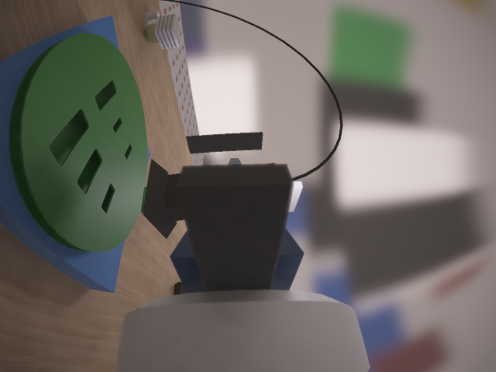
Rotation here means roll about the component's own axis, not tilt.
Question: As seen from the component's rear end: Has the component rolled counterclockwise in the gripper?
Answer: yes

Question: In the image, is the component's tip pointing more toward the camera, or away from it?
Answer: away

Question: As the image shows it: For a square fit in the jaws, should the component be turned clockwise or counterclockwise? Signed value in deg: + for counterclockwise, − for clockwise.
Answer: -17
